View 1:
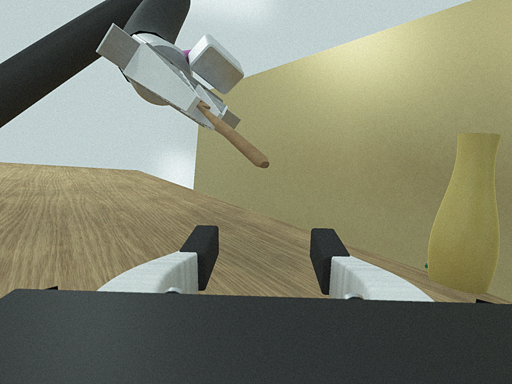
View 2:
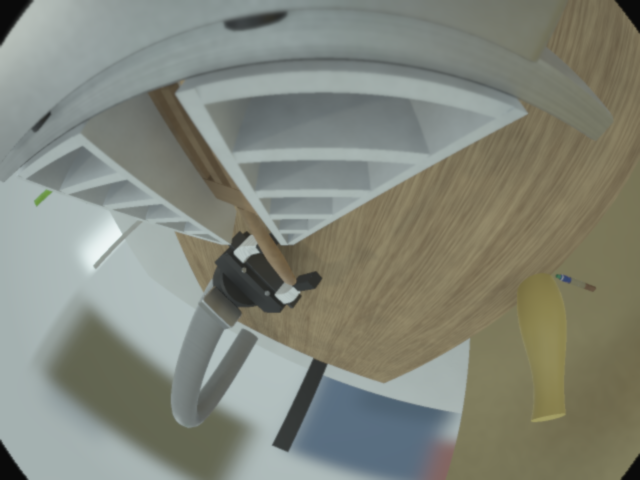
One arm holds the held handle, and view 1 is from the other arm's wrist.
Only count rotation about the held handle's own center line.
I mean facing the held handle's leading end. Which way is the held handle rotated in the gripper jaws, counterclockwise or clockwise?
counterclockwise
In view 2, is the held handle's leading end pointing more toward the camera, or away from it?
away
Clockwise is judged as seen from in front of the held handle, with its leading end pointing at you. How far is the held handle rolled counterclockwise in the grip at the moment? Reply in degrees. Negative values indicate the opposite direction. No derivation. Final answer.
23
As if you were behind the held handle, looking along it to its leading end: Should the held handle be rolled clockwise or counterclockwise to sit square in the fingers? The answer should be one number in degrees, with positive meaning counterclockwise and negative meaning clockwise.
23
